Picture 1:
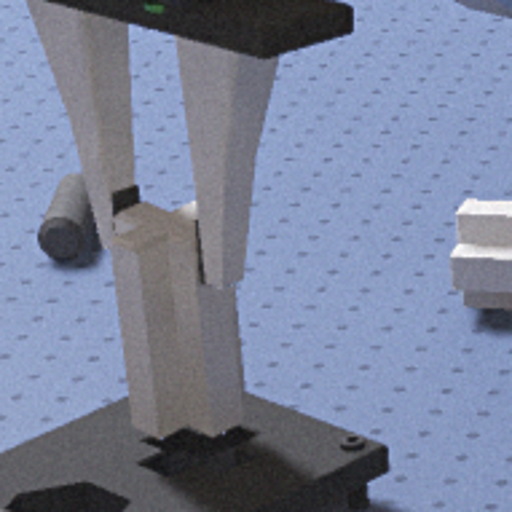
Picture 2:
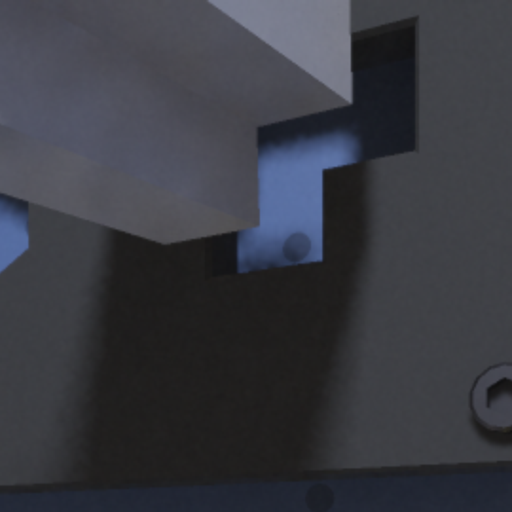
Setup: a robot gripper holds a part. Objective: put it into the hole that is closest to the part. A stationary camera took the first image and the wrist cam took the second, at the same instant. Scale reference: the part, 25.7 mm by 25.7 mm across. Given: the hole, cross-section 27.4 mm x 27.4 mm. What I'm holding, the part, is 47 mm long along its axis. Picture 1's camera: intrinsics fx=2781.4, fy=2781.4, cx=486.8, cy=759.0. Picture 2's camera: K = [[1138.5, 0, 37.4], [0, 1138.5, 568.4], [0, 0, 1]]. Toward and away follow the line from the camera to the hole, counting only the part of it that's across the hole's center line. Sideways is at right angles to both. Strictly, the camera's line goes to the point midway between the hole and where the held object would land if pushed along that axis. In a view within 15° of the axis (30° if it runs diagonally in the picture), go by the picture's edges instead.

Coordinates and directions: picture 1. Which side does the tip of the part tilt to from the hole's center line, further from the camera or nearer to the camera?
Further
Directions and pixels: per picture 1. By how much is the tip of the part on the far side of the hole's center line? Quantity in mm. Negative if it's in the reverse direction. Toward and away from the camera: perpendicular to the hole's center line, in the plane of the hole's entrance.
-1
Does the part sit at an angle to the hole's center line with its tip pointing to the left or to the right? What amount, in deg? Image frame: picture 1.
Left, 1.1 degrees
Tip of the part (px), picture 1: x=190, y=415
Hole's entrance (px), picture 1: x=199, y=447
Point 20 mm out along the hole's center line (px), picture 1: x=188, y=366
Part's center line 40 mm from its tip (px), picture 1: x=172, y=252
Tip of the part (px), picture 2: x=212, y=88
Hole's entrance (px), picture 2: x=263, y=120
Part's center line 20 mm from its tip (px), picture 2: x=88, y=16
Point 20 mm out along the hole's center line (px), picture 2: x=165, y=36
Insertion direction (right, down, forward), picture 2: [0.55, 0.00, 0.84]
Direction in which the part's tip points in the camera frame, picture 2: [0.58, -0.08, 0.81]
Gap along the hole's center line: 9 mm
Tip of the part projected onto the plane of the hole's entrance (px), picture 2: x=250, y=120
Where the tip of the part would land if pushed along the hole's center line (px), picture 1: x=194, y=449
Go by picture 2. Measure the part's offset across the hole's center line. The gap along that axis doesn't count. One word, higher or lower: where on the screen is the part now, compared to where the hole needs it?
lower
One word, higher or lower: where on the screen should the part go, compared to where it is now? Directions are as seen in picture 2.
higher
